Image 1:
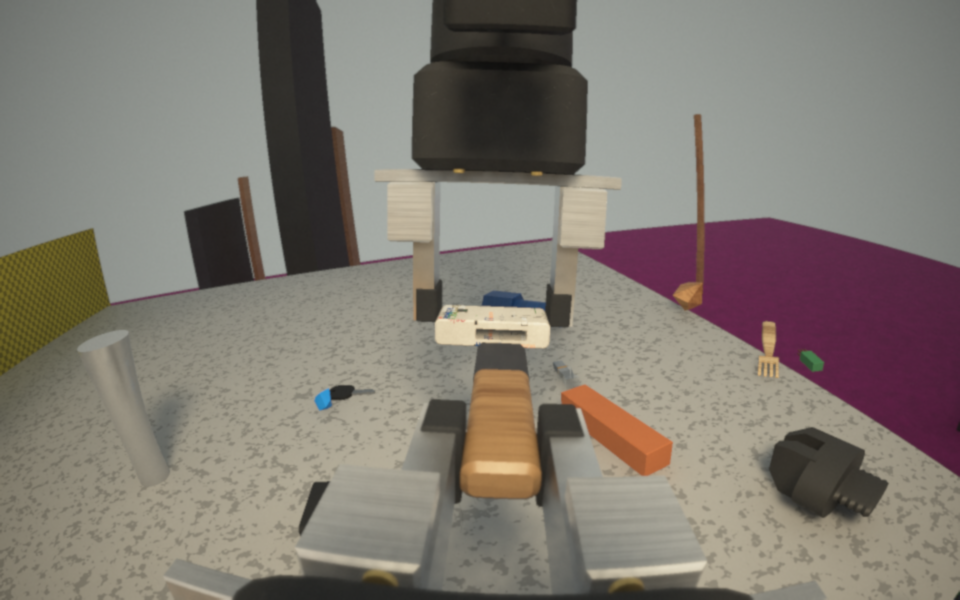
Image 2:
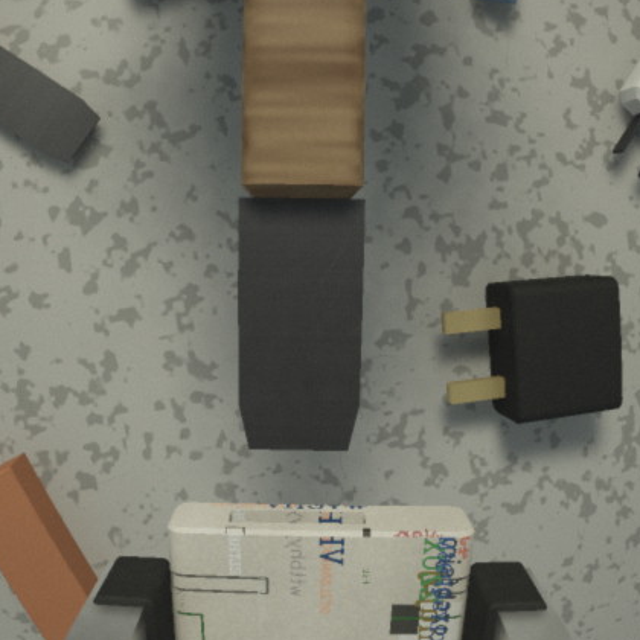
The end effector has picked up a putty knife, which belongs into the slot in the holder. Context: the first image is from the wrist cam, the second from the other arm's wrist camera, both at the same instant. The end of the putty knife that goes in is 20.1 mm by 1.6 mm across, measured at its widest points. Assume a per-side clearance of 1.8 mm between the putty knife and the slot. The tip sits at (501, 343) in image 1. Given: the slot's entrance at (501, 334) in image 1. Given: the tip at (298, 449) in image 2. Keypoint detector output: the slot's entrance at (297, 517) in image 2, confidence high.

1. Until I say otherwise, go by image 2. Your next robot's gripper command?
It's lined up and straight, so push it straight in.
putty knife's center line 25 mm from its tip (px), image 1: (501, 364)
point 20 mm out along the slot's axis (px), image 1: (501, 349)
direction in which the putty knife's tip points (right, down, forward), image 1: [0.04, -0.24, 0.97]
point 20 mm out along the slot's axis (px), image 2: (298, 407)
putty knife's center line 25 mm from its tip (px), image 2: (300, 302)
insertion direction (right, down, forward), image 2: [-0.02, 0.96, 0.27]
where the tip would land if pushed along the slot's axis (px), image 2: (297, 517)
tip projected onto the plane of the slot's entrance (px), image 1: (501, 334)
